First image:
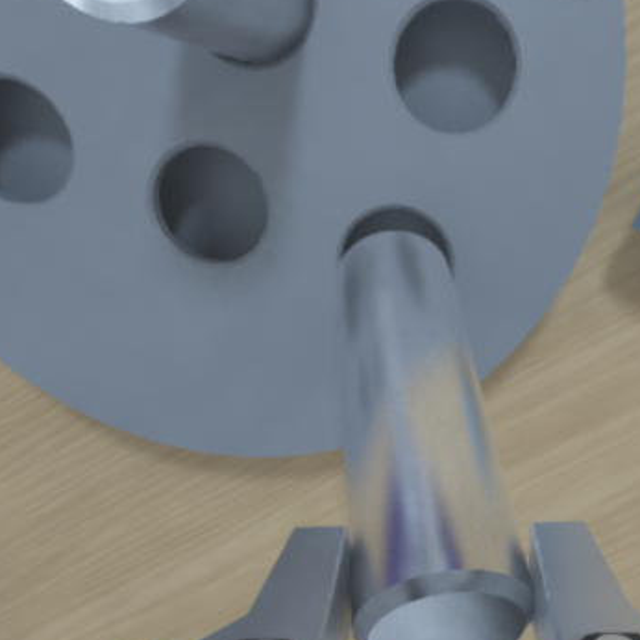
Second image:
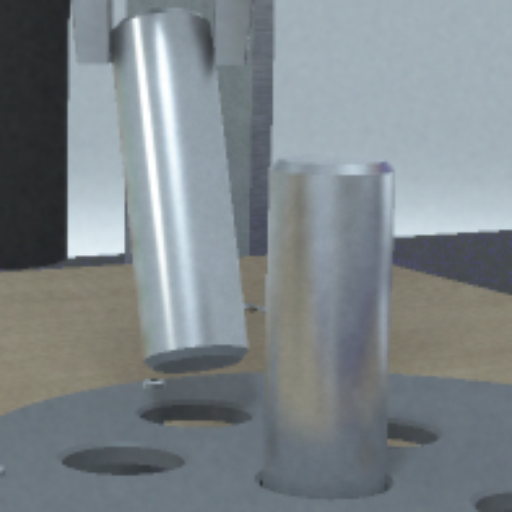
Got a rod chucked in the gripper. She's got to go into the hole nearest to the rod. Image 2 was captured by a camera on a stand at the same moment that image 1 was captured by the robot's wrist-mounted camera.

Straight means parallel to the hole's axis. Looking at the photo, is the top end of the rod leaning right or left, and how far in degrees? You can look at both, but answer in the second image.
Left, 7.0°
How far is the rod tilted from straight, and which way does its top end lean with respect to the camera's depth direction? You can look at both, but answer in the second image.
21.7 degrees, top end away from the camera
